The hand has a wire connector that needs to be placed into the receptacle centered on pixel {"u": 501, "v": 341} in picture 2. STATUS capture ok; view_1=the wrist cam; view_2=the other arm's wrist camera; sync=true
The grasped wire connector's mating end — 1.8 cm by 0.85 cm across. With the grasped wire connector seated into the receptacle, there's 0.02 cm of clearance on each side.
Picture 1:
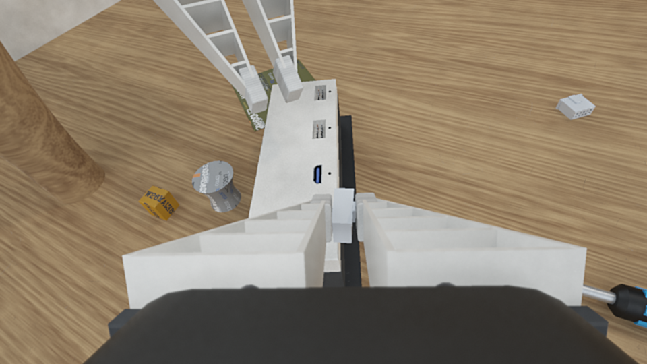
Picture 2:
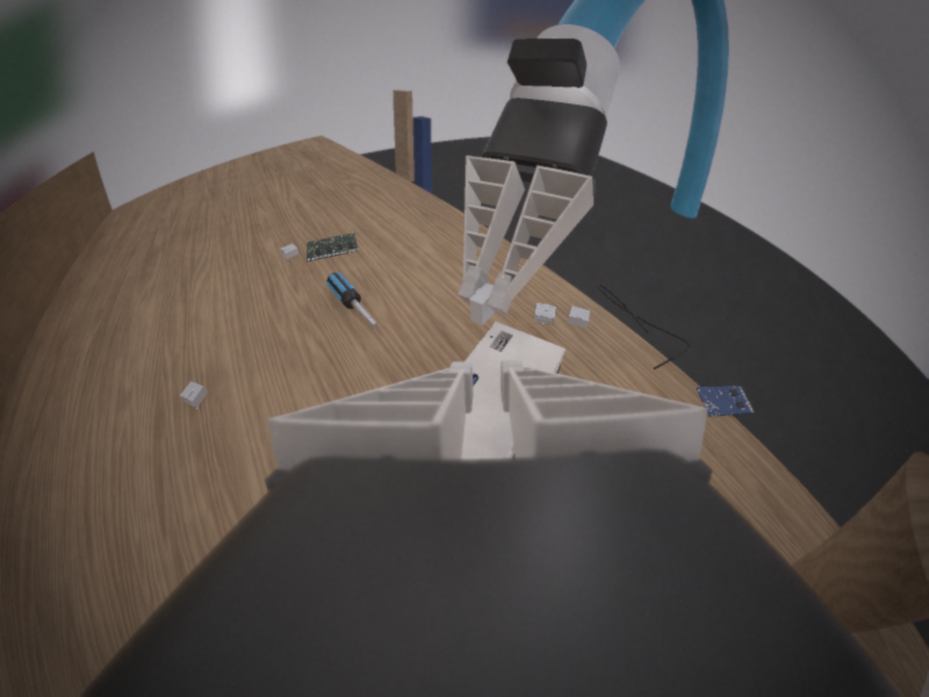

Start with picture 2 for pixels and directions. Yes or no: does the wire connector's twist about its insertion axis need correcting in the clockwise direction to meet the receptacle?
No
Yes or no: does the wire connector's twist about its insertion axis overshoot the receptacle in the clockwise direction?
Yes
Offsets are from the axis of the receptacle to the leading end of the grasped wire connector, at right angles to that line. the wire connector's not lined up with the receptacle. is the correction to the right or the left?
to the right
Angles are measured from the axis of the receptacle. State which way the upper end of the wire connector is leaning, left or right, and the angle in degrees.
Left, 4 degrees
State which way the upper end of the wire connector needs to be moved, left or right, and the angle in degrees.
Right, 4 degrees
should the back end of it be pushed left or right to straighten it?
right
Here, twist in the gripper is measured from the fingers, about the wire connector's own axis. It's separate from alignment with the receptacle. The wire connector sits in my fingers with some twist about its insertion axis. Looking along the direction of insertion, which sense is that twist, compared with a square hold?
Clockwise
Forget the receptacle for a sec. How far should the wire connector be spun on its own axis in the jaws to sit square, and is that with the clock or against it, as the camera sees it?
5 degrees against the clock
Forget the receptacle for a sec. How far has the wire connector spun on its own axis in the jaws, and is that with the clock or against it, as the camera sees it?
5 degrees with the clock
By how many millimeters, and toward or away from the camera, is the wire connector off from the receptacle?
9.6 mm away from the camera.
